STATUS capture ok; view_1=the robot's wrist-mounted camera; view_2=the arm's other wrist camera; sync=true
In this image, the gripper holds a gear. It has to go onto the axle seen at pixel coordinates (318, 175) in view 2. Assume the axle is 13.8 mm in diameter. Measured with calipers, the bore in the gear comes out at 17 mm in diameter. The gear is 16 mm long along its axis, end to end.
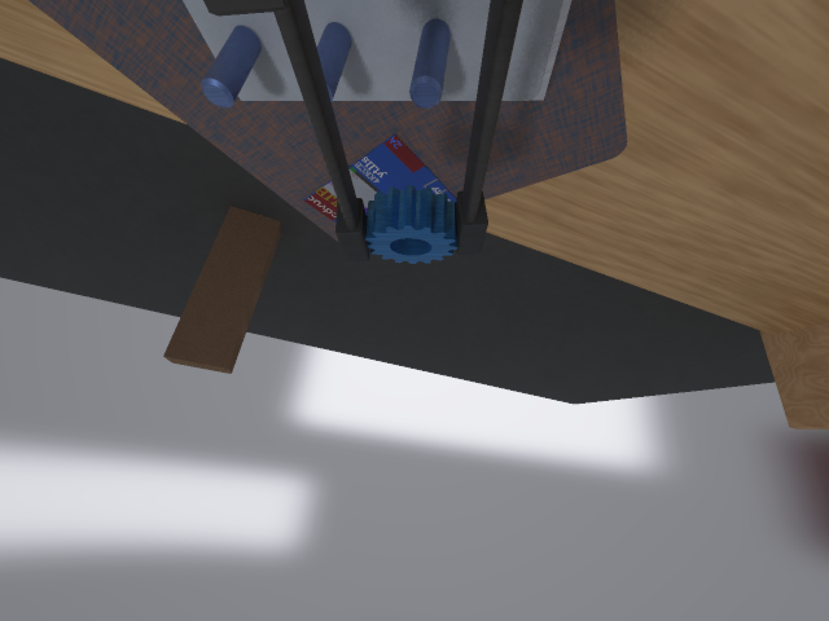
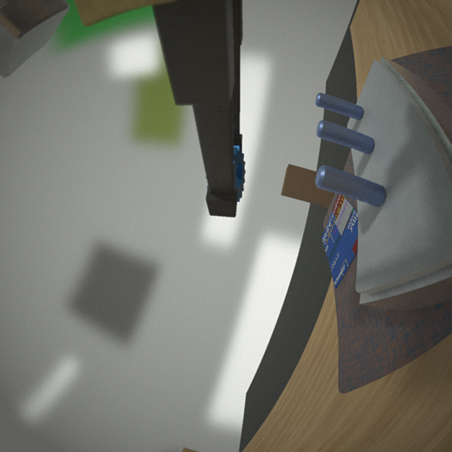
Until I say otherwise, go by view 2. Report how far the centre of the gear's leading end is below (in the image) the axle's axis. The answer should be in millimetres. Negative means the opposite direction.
11.1
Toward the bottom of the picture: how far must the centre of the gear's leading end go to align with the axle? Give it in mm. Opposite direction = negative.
-11.1
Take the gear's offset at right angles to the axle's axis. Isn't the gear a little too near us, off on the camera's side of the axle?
No
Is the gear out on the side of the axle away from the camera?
Yes
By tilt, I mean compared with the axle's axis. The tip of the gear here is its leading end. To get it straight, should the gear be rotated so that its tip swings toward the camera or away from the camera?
Away from the camera
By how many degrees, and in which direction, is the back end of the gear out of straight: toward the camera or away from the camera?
6°, away from the camera
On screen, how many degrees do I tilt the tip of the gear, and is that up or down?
10°, down
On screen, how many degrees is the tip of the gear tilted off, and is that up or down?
10°, up
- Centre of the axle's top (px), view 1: (425, 95)
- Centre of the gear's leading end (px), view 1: (412, 211)
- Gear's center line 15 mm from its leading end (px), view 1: (410, 245)
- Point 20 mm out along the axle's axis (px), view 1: (419, 128)
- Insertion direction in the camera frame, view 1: [0.13, -0.91, 0.40]
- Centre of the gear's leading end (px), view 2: (239, 174)
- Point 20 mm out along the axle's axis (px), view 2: (285, 166)
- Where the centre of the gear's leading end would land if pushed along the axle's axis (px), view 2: (309, 191)
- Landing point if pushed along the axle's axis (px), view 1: (425, 132)
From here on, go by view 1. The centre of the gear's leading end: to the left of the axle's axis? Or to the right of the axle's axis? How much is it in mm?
Right, 2.9 mm
